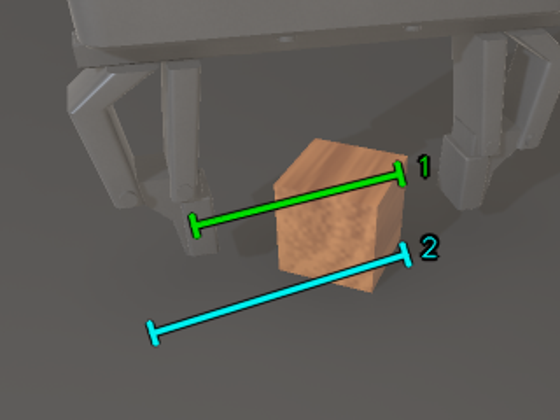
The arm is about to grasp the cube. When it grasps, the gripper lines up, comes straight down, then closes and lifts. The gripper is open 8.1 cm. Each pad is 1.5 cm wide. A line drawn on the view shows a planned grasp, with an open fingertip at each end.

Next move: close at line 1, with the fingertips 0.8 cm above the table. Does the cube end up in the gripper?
No.
